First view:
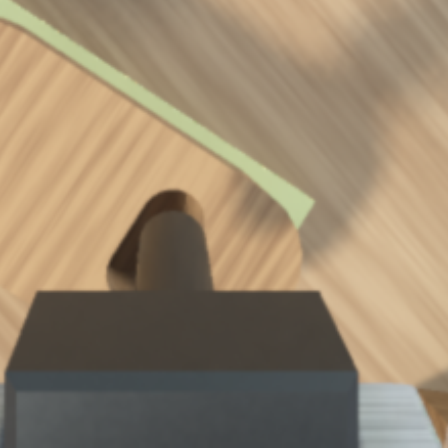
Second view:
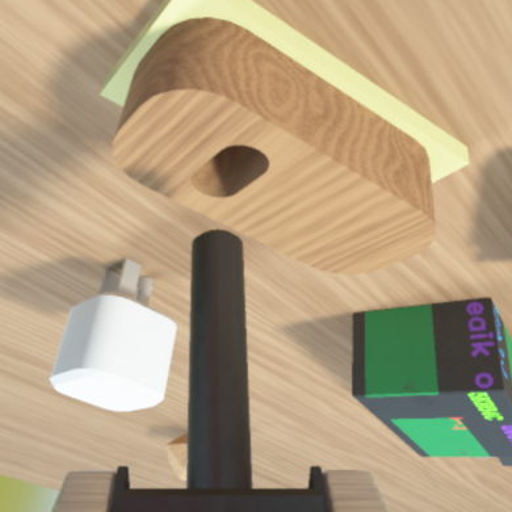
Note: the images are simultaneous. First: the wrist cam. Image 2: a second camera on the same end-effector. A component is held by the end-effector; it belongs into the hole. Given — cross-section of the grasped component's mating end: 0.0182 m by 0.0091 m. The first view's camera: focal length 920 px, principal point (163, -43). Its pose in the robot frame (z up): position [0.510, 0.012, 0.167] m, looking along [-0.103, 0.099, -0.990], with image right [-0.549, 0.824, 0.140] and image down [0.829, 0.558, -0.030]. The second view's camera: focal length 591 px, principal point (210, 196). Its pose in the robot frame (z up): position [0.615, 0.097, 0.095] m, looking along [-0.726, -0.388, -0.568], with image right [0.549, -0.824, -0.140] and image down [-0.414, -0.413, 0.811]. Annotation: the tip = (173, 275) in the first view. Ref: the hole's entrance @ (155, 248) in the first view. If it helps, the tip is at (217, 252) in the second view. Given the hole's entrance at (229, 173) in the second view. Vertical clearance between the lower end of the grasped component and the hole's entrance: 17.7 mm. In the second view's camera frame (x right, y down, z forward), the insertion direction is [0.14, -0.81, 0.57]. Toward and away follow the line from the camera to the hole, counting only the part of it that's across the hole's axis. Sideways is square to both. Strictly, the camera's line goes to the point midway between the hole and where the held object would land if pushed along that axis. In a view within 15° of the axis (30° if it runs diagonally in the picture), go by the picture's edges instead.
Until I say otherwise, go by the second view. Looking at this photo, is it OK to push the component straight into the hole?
No. Tilt the component's rear end 8° left, pivoting on its tip. Turn it 34° clockwise, as seen from its rear end. Move the component 1 mm towards the camera. Then slide it straight in.
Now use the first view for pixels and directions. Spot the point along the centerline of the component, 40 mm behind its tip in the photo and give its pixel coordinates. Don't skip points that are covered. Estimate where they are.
(177, 419)
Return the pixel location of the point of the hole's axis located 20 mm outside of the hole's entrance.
(175, 290)
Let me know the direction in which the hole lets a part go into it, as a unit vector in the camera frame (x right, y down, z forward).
[-0.14, 0.03, 0.99]
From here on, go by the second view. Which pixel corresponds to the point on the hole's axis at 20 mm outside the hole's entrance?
(215, 260)
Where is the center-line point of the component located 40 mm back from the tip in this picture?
(219, 493)
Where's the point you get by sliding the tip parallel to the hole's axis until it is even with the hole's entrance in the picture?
(228, 176)
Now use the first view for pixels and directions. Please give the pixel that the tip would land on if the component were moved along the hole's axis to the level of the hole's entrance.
(156, 240)
